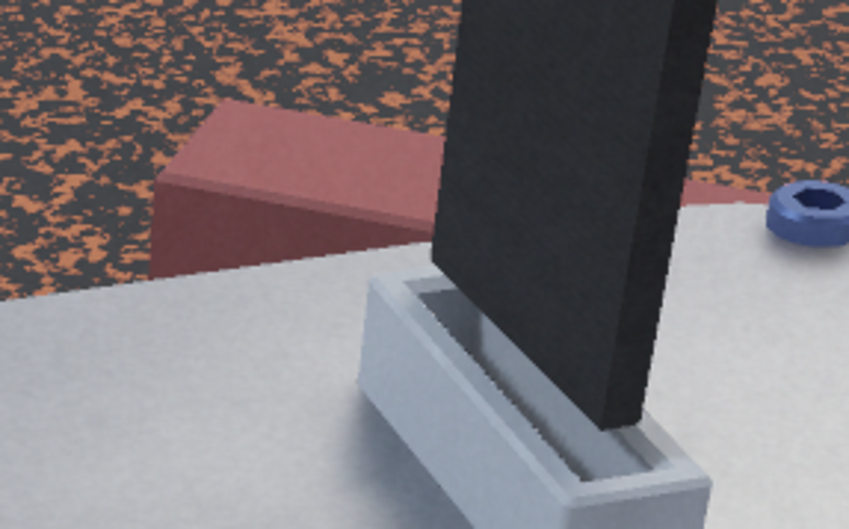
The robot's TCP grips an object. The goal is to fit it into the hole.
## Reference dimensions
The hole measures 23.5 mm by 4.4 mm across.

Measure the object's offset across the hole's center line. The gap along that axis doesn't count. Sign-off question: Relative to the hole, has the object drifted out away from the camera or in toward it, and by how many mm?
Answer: Out away from the camera, 0.7 mm
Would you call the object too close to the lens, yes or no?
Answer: No
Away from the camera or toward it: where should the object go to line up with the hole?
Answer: Toward it
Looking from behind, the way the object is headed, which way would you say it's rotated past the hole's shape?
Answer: Counterclockwise.
